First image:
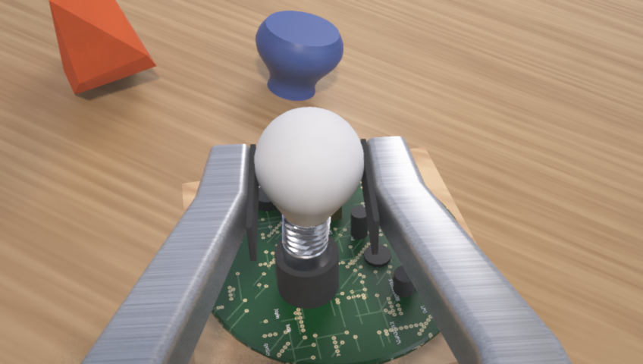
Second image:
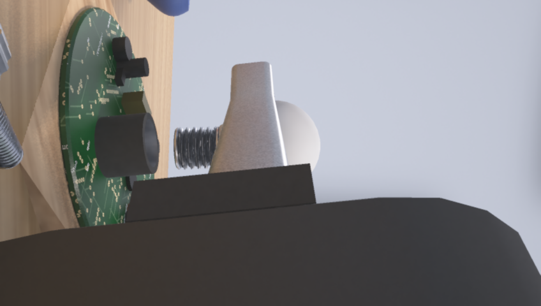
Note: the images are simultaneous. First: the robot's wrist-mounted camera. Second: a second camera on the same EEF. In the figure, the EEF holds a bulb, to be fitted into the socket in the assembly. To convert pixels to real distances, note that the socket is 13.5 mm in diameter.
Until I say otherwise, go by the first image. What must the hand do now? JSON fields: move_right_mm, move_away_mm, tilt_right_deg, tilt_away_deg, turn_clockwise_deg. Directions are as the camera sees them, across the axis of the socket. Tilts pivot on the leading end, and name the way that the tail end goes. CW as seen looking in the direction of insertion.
{"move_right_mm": 0.3, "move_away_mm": 3.7, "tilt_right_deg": -4, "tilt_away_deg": 1, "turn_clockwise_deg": 0}
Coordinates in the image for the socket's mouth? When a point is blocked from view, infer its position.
(306, 252)
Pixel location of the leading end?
(304, 242)
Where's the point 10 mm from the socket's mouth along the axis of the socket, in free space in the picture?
(305, 225)
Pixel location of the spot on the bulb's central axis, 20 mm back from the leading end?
(308, 184)
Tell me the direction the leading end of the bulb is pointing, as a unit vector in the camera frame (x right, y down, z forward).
[-0.05, 0.75, 0.66]
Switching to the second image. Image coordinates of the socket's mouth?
(151, 143)
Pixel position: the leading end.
(176, 148)
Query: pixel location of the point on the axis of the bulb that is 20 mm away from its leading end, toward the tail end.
(249, 146)
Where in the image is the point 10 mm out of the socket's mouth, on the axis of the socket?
(186, 139)
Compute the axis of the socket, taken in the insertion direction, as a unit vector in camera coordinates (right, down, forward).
[-1.00, 0.09, 0.03]
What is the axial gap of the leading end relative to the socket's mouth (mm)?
7.7
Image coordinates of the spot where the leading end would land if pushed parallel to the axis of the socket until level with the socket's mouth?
(149, 151)
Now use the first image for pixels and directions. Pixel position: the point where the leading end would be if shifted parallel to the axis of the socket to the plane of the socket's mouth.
(306, 262)
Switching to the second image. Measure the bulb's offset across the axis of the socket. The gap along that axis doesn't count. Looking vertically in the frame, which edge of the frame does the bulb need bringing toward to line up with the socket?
The top edge
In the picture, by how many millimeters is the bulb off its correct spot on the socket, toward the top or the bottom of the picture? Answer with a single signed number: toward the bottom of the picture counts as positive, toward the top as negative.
+2.2 mm
